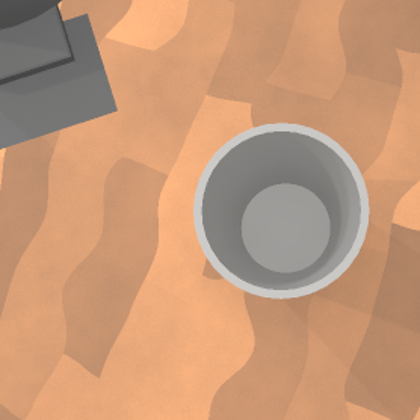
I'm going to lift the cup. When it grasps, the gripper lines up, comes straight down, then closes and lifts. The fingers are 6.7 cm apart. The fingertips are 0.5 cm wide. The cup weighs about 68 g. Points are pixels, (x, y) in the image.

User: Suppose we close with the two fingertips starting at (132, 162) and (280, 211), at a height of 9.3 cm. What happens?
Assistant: It's held firmly, and lifts cleanly.
